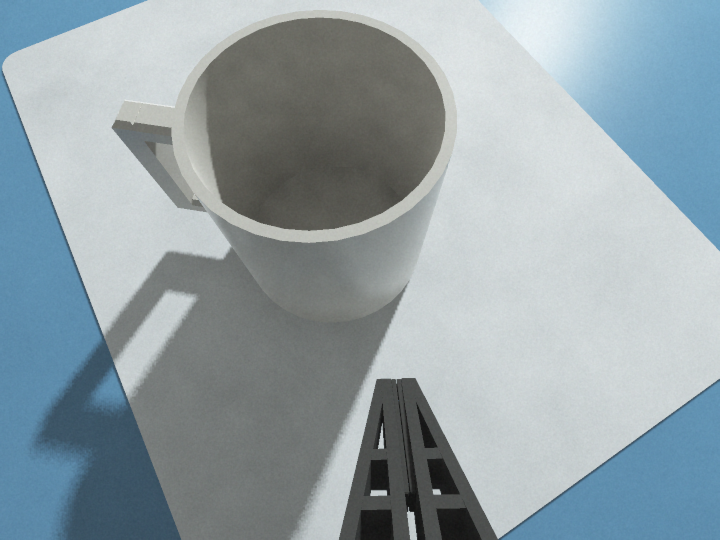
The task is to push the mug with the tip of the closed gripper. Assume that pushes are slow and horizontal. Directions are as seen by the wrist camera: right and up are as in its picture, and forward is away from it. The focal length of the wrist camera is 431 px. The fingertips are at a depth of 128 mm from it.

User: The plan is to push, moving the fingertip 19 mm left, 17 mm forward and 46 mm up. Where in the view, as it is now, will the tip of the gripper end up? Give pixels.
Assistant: (335, 236)

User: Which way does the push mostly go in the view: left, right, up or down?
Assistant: up

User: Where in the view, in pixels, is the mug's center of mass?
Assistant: (313, 197)

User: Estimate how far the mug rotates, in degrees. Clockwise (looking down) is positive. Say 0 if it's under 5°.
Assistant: 0

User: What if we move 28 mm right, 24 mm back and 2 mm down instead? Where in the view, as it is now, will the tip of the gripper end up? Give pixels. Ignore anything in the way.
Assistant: (519, 424)

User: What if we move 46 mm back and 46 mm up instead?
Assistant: (416, 213)

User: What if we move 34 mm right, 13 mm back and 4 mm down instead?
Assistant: (527, 414)

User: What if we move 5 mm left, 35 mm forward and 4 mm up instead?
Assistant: (374, 350)

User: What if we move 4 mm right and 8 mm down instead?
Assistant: (408, 414)
